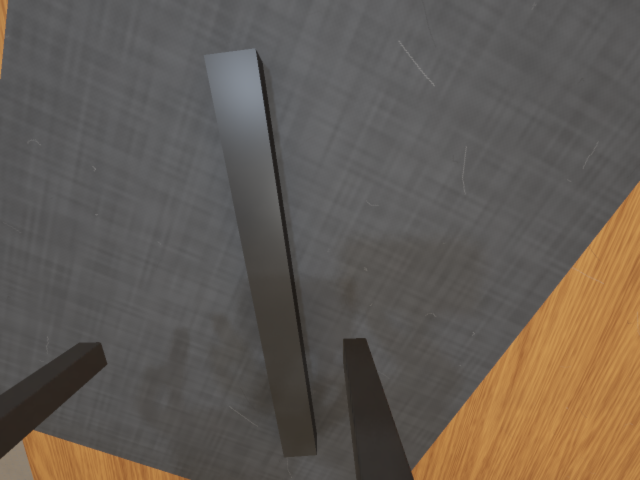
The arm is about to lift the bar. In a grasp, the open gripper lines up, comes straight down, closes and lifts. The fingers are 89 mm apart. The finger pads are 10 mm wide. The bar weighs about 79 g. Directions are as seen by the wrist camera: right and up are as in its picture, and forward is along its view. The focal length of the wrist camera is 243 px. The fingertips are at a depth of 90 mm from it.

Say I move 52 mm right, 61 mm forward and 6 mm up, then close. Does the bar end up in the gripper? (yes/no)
no

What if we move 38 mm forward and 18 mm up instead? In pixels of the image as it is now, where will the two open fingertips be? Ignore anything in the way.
(167, 286) and (336, 283)

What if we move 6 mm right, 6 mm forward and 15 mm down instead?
(132, 383) and (355, 380)

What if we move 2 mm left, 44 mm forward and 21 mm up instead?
(171, 278) and (332, 275)
